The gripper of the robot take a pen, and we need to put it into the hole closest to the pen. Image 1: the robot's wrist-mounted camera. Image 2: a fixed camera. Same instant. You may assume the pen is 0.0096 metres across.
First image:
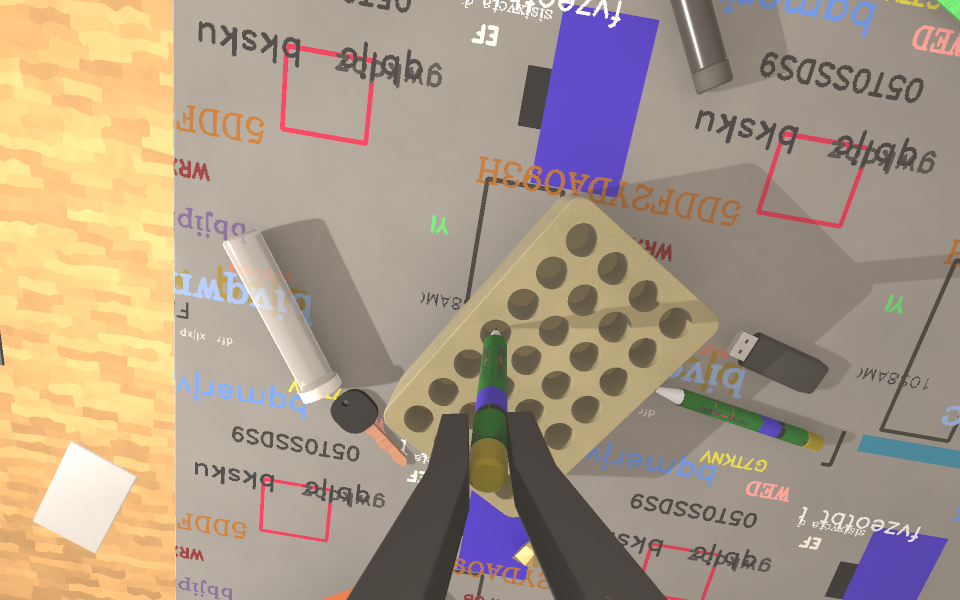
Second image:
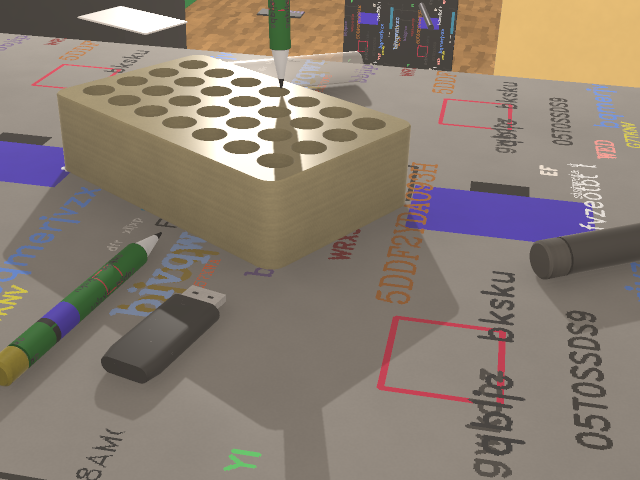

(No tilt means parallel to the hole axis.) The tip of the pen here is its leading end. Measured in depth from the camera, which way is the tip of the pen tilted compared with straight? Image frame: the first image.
Toward the camera

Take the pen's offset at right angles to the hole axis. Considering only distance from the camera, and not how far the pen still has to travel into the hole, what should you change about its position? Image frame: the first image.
Move it farther from the camera
